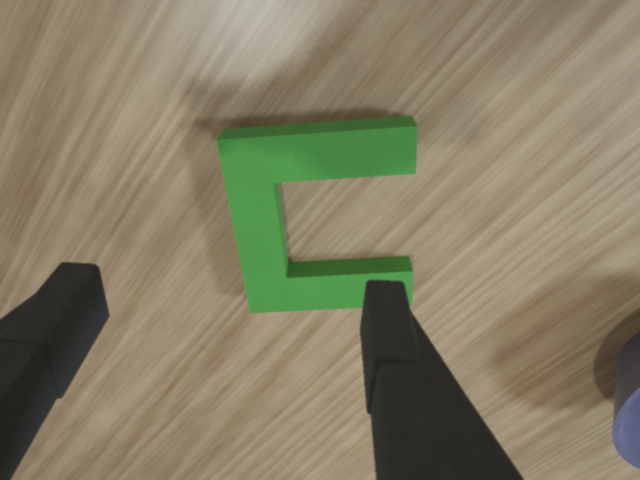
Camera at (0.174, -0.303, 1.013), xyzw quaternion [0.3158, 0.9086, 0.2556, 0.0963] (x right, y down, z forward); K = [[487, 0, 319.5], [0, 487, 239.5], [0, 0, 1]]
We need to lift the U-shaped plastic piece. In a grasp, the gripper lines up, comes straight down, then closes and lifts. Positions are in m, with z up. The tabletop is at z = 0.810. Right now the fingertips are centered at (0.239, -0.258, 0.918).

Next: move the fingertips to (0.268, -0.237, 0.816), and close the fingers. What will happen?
It's held firmly, and lifts cleanly.

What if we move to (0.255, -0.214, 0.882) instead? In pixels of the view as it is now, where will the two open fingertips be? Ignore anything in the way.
(214, 328) and (392, 338)

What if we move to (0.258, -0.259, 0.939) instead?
(9, 385) and (296, 400)

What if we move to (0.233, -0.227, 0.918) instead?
(210, 352) and (446, 365)

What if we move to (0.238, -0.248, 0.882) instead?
(175, 241) and (375, 253)

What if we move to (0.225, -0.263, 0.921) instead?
(120, 257) and (400, 273)

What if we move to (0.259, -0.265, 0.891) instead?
(77, 255) and (289, 267)

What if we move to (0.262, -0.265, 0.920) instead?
(22, 322) and (273, 336)
